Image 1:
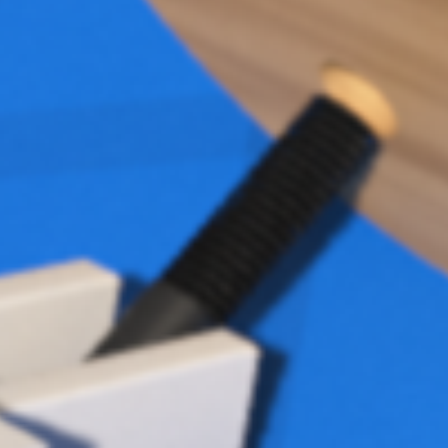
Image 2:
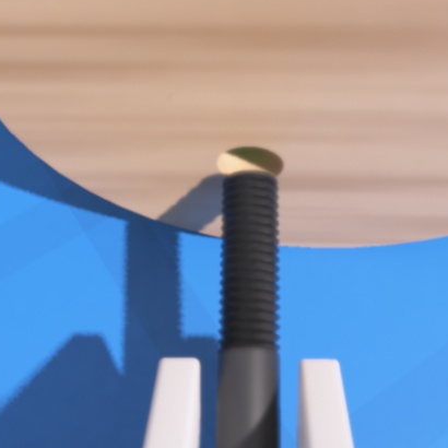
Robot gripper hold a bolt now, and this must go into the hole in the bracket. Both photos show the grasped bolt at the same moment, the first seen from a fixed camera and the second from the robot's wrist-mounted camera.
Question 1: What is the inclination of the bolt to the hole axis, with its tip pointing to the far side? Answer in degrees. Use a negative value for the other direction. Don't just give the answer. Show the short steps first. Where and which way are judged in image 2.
If it were straight, the bolt would be seen about 58° from end-on
It's seen about 66° from end-on
Its tail end leans 66 - 58 = 8° to the far side, so its tip points to the near side
Final answer: -8
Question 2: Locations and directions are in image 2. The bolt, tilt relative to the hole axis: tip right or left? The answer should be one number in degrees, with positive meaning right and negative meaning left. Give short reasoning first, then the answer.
Tip at (250, 180)
20 mm back along its center line: (248, 377)
If it were straight, that would be at (241, 370)
The difference has a component of 8.1 px right
At about 10.94 px/mm, that's 8.1 / 10.94 = 0.7 mm
Its tail end leans asin(0.7 / 20) = 2° that way, so its tip points left
Final answer: -2
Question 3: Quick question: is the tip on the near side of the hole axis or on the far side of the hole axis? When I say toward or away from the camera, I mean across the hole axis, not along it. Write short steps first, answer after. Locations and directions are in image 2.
Image 2: tip at (250, 180), hole at (250, 164)
Image 1: tip at (347, 119), hole at (358, 99)
Let g be the gap along the axis, d the offset away from image 2's camera, and s the offset to the right in image 2
s ≈ 0.1 mm
In image 2 it looks 1.6 mm out along the axis: 0.84 g + 0.54 d = 1.6
In image 1 it looks 0.5 mm across the axis (down is positive): 0.64 d + 0.77 s = 0.5
Solving: g = 1.5 mm, d = 0.7 mm
Final answer: Far side
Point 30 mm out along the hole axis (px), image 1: (51, 381)
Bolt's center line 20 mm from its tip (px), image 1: (166, 330)
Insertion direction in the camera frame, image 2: [0.04, -0.81, 0.58]
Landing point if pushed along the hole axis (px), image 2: (251, 168)
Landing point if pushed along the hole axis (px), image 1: (361, 106)
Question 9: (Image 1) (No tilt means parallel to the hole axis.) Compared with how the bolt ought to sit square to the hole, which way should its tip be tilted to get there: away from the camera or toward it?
Away from the camera
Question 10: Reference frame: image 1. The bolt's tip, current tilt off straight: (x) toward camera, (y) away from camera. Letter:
x
